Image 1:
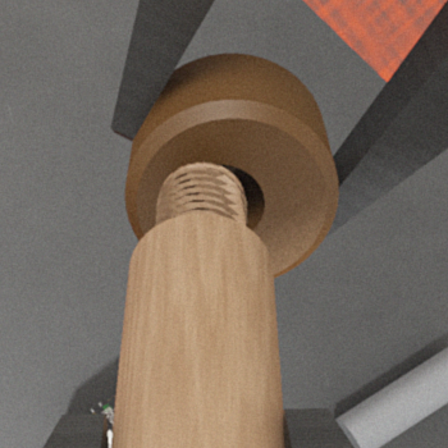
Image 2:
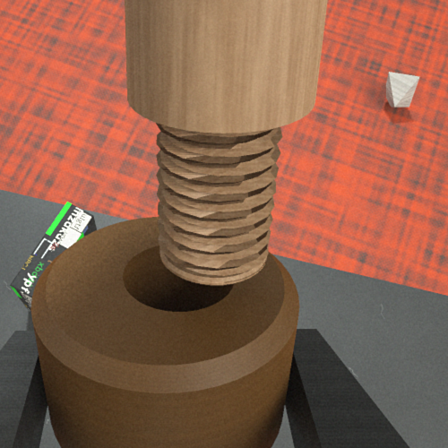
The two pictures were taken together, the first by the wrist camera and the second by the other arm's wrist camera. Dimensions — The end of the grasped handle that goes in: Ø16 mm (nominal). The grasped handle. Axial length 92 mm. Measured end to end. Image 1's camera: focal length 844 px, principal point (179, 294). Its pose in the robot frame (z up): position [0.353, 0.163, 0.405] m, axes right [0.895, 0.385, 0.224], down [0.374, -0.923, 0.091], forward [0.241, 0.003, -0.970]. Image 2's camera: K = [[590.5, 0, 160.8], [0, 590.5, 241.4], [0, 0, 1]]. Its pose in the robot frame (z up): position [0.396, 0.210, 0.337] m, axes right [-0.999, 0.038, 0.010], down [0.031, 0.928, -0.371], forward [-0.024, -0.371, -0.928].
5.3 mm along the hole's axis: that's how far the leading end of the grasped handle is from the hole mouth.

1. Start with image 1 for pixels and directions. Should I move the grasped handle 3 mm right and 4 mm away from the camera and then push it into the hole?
Yes. It's already straight, so go ahead.
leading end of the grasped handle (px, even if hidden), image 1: (201, 199)
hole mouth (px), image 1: (219, 205)
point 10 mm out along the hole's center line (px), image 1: (219, 233)
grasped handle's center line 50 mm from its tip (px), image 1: (198, 389)
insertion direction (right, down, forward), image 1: [0.03, -0.59, 0.81]
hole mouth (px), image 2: (178, 274)
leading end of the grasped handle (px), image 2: (213, 254)
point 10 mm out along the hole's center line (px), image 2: (178, 219)
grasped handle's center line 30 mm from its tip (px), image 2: (222, 42)
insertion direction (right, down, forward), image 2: [0.01, 0.83, 0.56]
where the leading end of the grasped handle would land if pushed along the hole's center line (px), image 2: (211, 283)
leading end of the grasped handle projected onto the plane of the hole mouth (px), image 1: (202, 185)
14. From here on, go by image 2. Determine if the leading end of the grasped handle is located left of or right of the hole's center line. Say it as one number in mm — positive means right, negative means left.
+5
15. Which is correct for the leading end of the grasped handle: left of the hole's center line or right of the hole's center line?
right
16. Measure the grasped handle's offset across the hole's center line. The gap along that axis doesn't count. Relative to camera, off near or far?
Near
